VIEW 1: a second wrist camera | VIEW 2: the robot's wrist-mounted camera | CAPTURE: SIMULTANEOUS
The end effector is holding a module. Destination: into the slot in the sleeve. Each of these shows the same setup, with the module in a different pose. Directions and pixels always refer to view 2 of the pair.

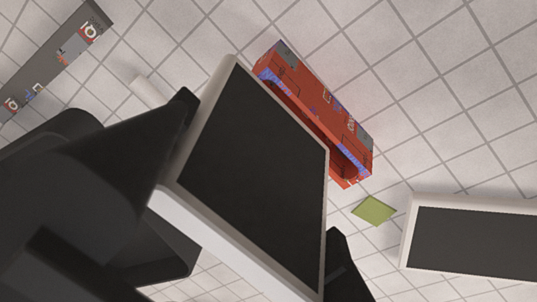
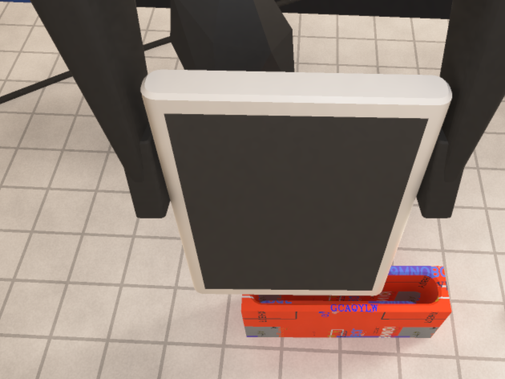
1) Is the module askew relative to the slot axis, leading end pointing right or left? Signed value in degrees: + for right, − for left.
0

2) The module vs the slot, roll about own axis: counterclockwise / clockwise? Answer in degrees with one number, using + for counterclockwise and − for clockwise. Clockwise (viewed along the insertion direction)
0

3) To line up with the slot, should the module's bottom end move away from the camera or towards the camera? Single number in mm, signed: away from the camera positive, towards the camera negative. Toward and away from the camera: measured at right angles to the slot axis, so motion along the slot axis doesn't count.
3.6

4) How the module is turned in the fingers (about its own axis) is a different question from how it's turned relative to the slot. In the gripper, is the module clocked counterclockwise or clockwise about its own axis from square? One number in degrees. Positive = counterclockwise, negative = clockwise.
0

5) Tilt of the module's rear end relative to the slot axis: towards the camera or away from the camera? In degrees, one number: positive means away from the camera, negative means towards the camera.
5

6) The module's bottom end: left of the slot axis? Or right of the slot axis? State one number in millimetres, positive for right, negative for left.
-21.0

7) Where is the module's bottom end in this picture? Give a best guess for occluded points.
x=288, y=283

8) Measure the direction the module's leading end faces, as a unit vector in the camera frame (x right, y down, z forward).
[-0.03, 0.63, 0.77]

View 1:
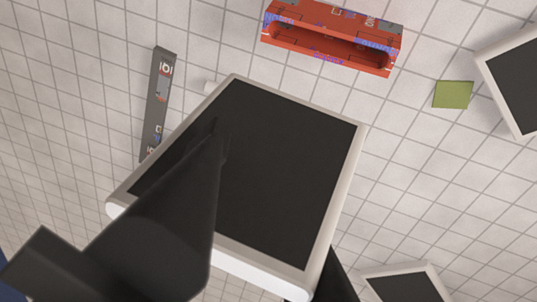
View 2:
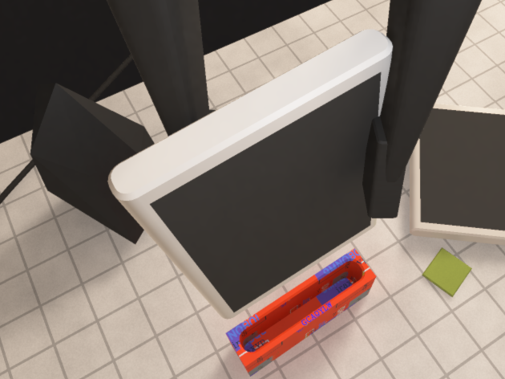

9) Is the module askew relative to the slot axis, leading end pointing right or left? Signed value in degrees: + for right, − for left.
6

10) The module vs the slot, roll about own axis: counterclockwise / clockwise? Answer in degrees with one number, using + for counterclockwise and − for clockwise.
-2

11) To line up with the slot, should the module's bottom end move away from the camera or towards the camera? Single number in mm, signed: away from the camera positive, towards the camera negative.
1.8

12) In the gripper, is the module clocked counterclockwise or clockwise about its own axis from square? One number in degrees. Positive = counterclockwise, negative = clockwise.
32

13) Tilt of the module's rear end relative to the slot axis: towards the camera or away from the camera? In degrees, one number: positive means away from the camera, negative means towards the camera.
0

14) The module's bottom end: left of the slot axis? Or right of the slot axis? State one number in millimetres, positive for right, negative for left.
-3.0

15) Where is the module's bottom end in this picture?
x=298, y=261

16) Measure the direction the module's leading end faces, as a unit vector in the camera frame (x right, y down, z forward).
[0.11, 0.50, 0.86]

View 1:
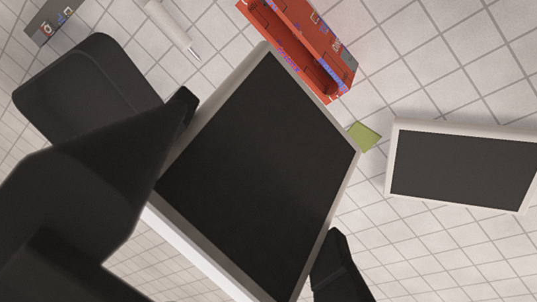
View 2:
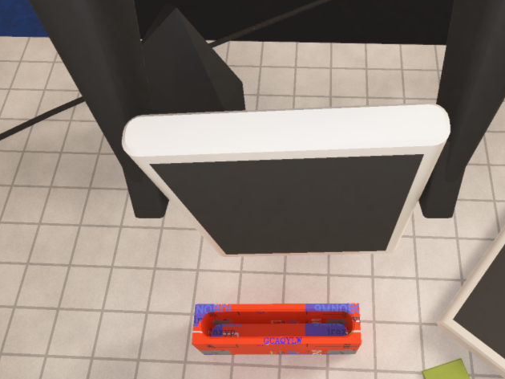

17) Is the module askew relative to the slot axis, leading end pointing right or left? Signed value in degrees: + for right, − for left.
3

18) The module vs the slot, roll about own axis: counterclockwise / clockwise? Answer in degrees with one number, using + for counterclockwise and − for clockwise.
0

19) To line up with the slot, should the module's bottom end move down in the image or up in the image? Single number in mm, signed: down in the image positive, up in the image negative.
19.1

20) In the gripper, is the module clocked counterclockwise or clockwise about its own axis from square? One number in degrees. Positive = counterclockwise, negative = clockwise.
0

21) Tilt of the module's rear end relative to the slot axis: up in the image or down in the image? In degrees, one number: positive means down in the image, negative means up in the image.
5

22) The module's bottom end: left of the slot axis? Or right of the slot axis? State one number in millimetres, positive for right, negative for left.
13.5

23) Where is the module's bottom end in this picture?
x=305, y=242

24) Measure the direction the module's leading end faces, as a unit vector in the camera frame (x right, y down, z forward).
[0.08, 0.38, 0.92]

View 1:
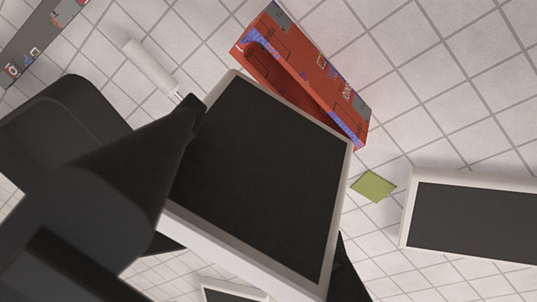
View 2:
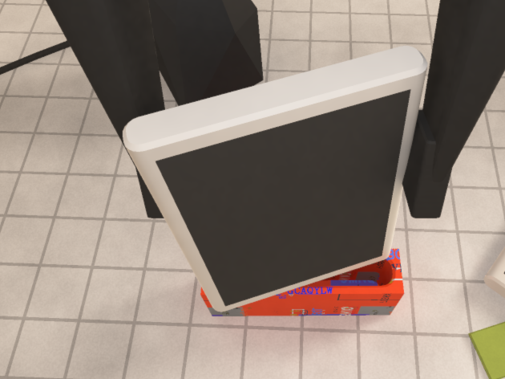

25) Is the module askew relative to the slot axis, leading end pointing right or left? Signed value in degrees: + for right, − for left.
4

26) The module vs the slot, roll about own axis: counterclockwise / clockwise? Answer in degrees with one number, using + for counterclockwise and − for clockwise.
17

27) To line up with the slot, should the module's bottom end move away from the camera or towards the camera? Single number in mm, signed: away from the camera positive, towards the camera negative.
3.7

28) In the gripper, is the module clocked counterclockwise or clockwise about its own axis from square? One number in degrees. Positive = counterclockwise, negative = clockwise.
17

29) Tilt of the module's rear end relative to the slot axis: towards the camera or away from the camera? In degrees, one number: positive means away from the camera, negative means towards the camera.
5

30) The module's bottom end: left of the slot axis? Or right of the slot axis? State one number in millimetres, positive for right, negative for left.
-0.1

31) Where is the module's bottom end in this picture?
x=301, y=274

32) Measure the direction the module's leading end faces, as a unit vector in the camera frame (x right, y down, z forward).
[0.07, 0.58, 0.81]

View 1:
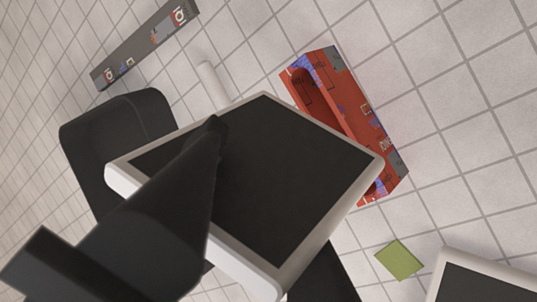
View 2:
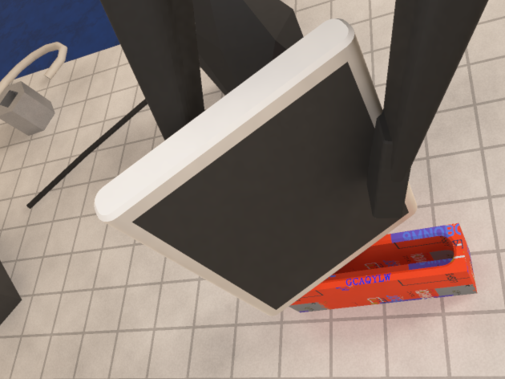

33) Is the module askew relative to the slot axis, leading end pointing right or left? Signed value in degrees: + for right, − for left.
-4

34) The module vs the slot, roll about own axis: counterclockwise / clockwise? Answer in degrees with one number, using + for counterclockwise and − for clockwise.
31

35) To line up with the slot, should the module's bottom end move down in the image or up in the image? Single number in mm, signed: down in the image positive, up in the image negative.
-0.1

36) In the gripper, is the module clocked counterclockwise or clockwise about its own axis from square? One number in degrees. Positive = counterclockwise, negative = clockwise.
31

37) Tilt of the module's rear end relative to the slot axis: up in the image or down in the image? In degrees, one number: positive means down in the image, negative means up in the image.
-1

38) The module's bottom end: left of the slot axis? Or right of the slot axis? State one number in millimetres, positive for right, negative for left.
-4.8

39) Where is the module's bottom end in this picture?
x=338, y=255

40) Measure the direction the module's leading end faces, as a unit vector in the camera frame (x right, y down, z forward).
[0.35, 0.45, 0.82]
